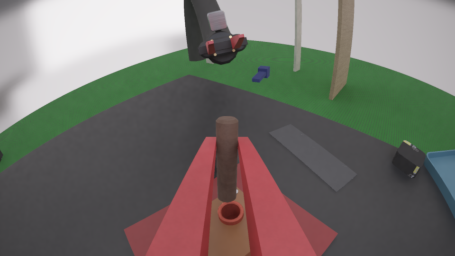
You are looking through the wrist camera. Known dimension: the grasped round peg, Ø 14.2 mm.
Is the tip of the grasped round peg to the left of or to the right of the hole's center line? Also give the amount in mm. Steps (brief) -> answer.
Lower end at (226, 198), hole at (230, 210)
Gap along the axis ≈ 17.0 mm
Pushed straight in, it lands at (228, 209)
Its miss has a component of 1.9 px left
Scale that way ≈ 1.22 px/mm
Offset = 1.9 / 1.22 = 1.6 mm
Answer: left, 1.6 mm

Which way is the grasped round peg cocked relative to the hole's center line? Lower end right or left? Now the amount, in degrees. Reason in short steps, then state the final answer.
Lower end at (226, 198)
50 mm back along its center line: (227, 136)
If it were straight, that would be at (220, 147)
The difference has a component of 8.3 px right
At about 1.64 px/mm, that's 8.3 / 1.64 = 5.1 mm
Its upper end leans asin(5.1 / 50) = 6° that way, so its lower end points left
Answer: left, 6°

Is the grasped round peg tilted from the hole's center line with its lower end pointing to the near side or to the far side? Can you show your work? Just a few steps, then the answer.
Lower end at (226, 198)
50 mm back along its center line: (227, 136)
If it were straight, that would be at (220, 147)
The difference has a component of 13.6 px to the far side
At about 1.01 px/mm, that's 13.6 / 1.01 = 13.5 mm
Its upper end leans asin(13.5 / 50) = 16° that way, so its lower end points to the near side
Answer: near side
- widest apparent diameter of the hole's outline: 19 px
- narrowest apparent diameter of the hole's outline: 16 px
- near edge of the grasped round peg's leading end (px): (227, 202)
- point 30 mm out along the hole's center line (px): (227, 188)
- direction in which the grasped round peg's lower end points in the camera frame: [0.00, 0.95, 0.31]
